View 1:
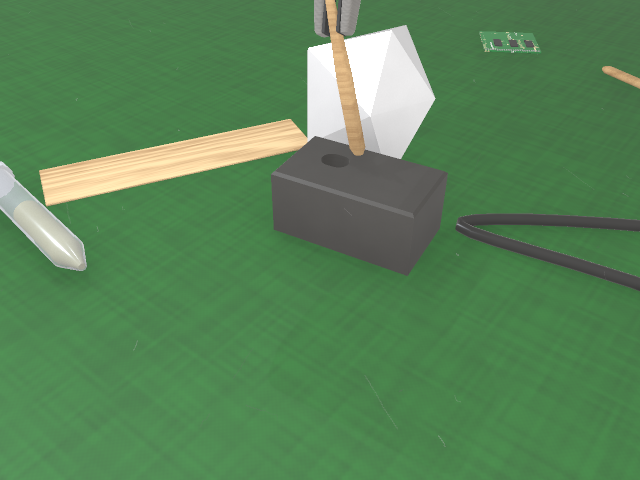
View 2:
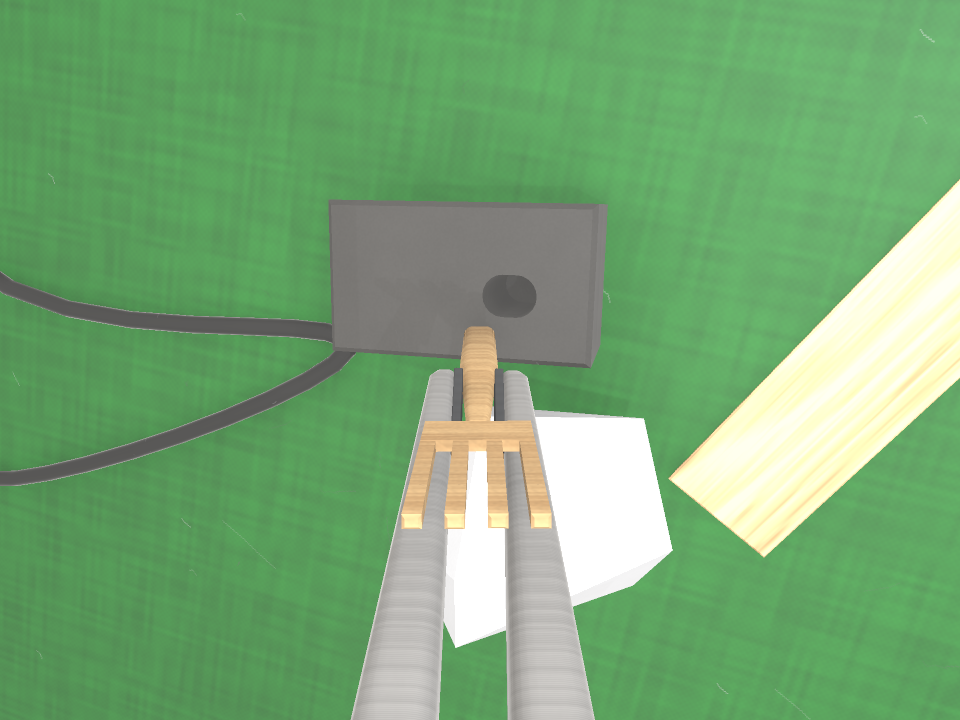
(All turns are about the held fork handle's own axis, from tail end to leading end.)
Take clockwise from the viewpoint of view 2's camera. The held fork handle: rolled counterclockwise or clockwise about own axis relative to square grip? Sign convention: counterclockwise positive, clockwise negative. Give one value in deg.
1
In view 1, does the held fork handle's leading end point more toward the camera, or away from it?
away
